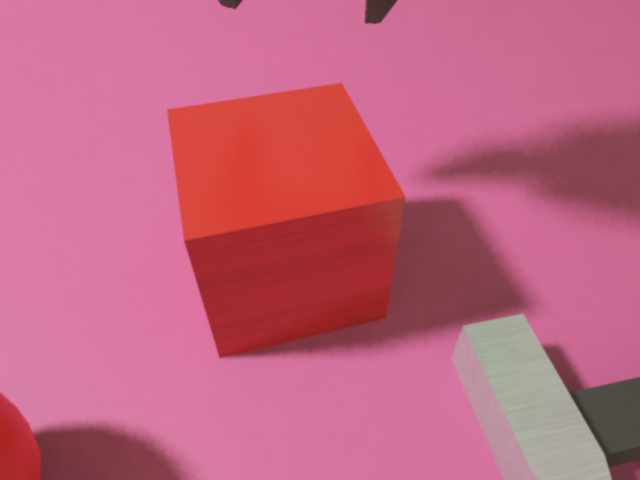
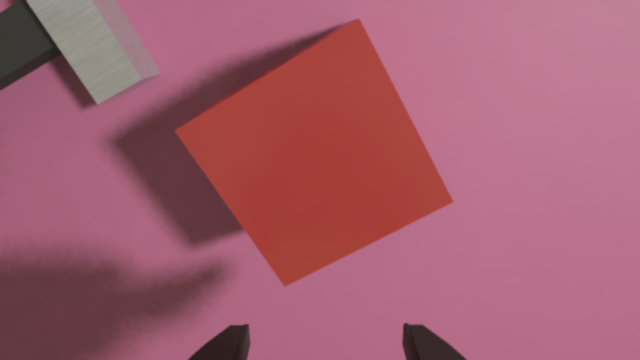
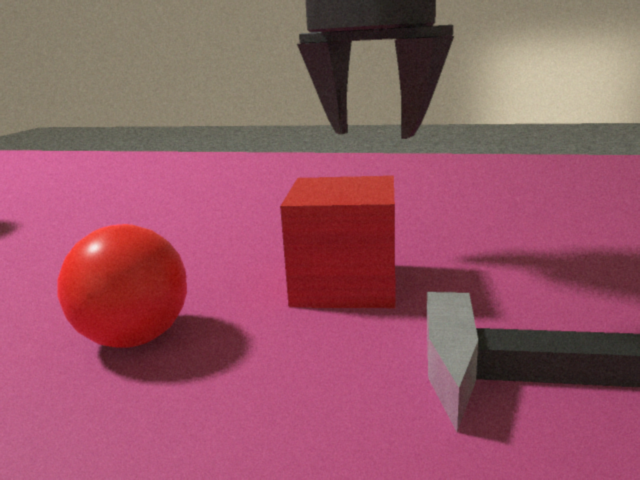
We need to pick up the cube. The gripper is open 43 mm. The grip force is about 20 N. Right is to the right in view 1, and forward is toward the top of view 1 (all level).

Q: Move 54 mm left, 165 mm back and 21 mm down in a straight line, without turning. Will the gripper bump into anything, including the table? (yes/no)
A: no
